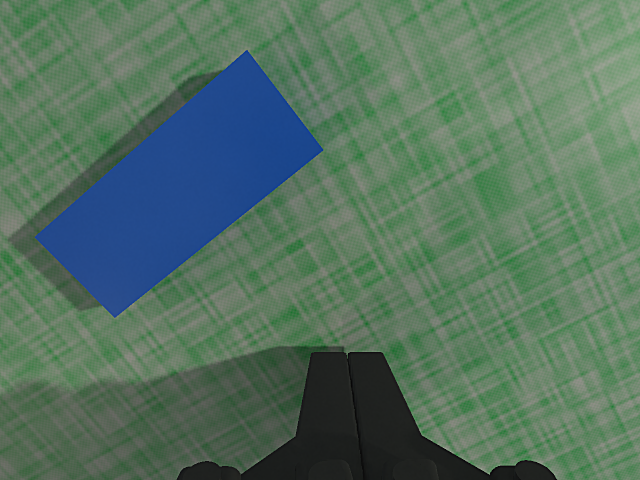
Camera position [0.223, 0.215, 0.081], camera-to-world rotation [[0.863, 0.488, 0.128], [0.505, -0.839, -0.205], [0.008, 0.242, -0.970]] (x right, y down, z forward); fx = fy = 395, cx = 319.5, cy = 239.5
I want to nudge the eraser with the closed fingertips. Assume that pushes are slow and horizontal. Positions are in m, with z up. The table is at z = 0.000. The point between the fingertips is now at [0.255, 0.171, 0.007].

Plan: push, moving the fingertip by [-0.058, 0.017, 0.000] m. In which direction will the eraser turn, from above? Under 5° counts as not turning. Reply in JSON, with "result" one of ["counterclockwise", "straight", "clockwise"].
{"result": "clockwise"}

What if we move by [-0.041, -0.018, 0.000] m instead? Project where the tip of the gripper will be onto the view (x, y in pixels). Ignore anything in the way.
[138, 379]
